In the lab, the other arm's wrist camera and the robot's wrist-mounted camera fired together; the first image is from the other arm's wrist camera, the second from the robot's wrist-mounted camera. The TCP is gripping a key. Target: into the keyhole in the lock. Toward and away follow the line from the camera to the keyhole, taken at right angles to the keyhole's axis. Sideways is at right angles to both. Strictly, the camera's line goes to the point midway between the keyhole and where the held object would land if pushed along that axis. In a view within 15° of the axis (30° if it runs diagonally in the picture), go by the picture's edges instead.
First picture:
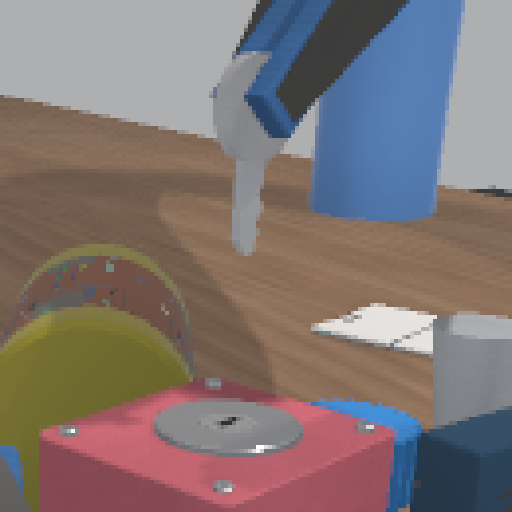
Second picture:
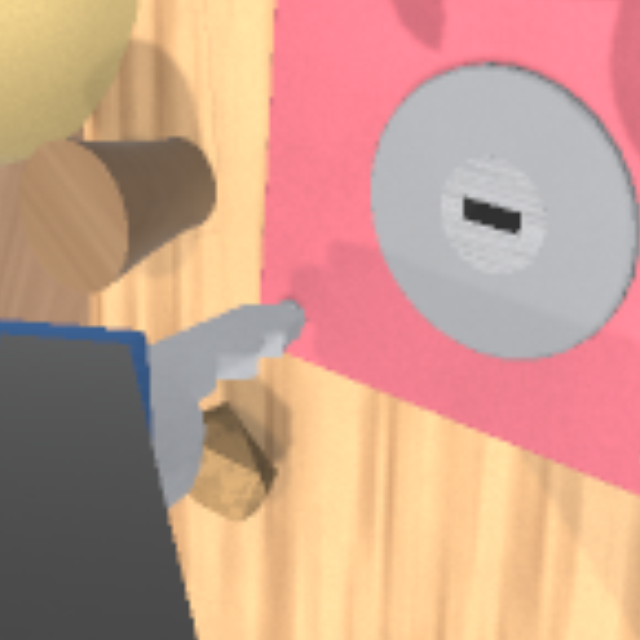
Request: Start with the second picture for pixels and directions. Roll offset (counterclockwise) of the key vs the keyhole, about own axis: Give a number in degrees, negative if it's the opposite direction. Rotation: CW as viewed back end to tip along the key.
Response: -5
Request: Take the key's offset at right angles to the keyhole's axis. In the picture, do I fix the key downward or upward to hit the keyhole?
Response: Fix it upward in the picture.
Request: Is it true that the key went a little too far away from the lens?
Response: No
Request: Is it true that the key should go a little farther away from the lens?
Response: Yes
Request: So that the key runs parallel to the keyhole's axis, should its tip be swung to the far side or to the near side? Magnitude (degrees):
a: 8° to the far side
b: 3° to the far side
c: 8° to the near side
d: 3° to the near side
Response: d
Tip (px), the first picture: (245, 254)
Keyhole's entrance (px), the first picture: (228, 422)
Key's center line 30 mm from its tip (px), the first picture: (256, 99)
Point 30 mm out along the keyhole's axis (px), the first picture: (236, 283)
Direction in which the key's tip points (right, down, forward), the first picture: [-0.02, 0.94, 0.33]
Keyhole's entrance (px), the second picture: (491, 215)
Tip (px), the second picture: (293, 319)
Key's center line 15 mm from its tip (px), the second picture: (179, 372)
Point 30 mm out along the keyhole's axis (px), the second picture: (312, 294)
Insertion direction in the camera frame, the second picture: [0.67, -0.22, 0.71]
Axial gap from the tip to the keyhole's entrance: 36 mm
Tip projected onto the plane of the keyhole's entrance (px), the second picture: (512, 221)
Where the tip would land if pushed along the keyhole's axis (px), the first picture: (234, 419)
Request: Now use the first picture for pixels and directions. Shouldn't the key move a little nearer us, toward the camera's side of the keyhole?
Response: Yes
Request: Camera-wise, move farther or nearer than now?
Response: Nearer
